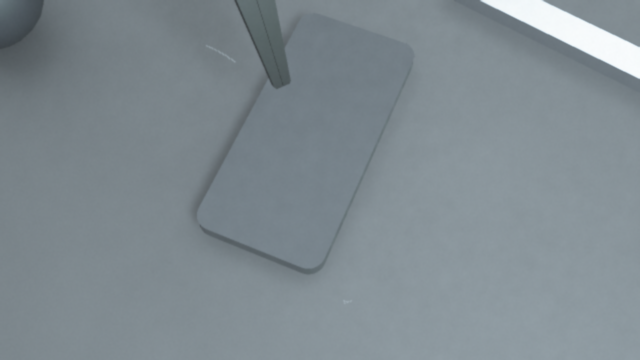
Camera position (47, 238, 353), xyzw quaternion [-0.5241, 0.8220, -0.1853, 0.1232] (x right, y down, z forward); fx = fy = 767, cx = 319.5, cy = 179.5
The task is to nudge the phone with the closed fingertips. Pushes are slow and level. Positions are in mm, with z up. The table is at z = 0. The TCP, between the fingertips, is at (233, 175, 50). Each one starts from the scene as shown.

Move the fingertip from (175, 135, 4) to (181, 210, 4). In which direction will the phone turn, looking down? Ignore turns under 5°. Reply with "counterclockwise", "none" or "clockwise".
clockwise

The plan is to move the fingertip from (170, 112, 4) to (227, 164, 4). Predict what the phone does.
It slides along with almost no turn.

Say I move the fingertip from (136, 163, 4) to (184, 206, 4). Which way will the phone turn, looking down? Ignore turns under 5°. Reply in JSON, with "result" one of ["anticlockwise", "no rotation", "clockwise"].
{"result": "clockwise"}

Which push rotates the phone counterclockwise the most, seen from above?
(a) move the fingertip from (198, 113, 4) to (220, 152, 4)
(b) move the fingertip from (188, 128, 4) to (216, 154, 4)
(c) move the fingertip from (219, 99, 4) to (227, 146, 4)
(c)

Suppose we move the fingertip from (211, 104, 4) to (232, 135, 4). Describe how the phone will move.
It slides, and turns counterclockwise by about 15° (seen from above).
